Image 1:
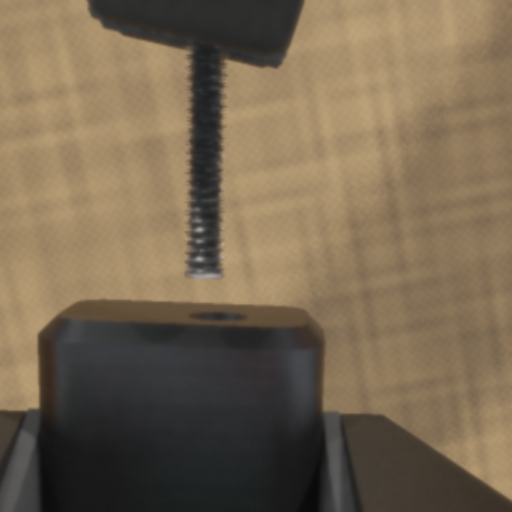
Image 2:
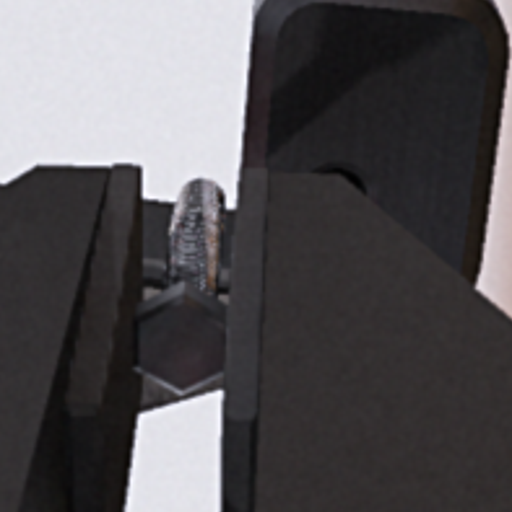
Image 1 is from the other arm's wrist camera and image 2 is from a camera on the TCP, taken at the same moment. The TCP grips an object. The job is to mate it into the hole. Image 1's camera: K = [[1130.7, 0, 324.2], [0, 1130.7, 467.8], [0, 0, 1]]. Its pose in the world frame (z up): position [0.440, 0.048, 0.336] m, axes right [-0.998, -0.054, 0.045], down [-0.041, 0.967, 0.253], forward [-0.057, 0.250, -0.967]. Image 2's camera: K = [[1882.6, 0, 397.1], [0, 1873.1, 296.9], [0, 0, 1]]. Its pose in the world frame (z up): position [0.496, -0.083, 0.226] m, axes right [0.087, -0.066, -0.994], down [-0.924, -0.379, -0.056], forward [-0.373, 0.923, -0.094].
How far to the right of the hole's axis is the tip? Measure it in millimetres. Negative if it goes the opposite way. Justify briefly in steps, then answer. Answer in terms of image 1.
Tip at (204, 276), hole at (218, 316)
Gap along the axis ≈ 5.2 mm
Pushed straight in, it lands at (203, 331)
Its miss has a component of 14.7 px left
Scale that way ≈ 10.02 px/mm
Offset = 14.7 / 10.02 = 1.5 mm
Answer: -1.5
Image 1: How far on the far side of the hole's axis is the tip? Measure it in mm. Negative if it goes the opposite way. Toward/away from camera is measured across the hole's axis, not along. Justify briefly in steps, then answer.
Image 1: tip at (204, 276), hole at (218, 316)
Image 2: tip at (201, 200), hole at (337, 199)
Let g be the gap along the axis, d the offset away from image 1's camera, and s the offset to the right in image 1
s ≈ -1.5 mm
In image 1 it looks 3.7 mm out along the axis: 0.99 g + 0.14 d = 3.7
In image 2 it looks -10.7 mm across the axis (right is positive): 1.0 d - 0.1 s = -10.7
Solving: g = 5.3 mm, d = -10.8 mm
Answer: -10.8
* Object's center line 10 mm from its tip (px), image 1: (205, 167)
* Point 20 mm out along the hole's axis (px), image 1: (221, 117)
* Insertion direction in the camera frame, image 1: [-0.04, 0.96, 0.26]
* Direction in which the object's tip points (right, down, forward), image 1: [-0.04, 0.96, 0.26]
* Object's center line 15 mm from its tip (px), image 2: (192, 266)
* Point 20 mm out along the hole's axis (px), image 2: (344, 286)
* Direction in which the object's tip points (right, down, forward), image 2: [-0.05, -0.37, 0.93]
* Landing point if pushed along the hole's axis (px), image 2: (204, 179)
